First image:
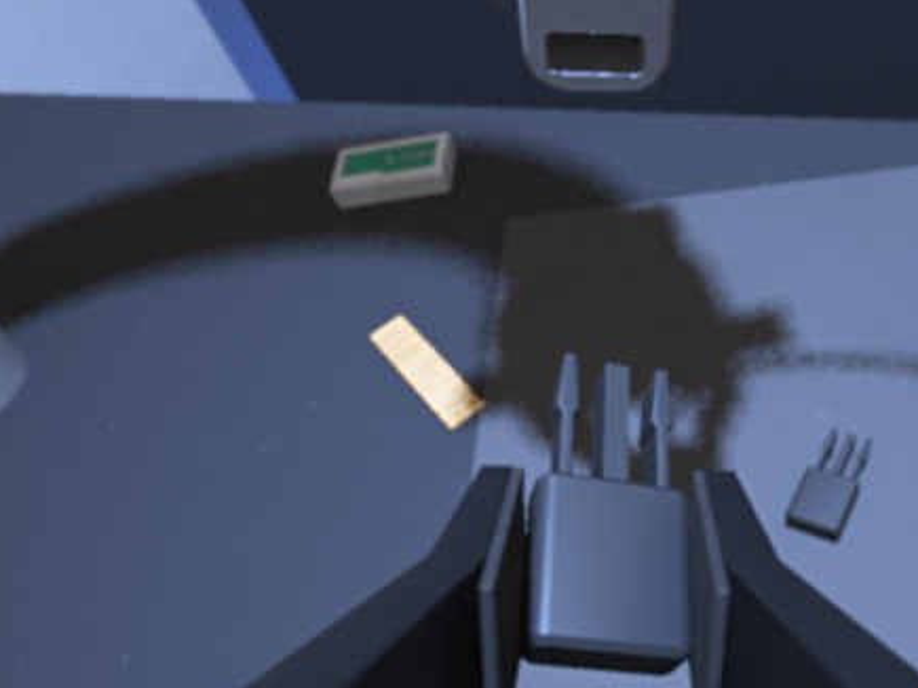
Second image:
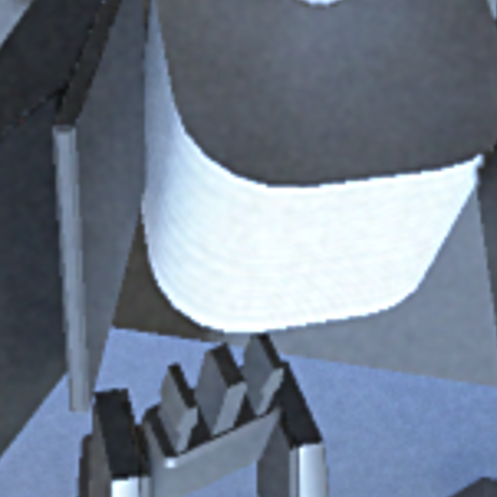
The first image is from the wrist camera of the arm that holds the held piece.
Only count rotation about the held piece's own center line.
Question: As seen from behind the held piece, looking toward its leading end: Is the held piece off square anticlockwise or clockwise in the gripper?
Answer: clockwise

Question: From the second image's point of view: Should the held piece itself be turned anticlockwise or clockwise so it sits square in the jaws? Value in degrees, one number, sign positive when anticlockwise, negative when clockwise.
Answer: -14.7

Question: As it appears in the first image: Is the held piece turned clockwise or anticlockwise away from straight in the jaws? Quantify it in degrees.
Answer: clockwise, 14.7 deg

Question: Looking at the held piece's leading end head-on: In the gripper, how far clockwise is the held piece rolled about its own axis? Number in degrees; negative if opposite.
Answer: -14.7
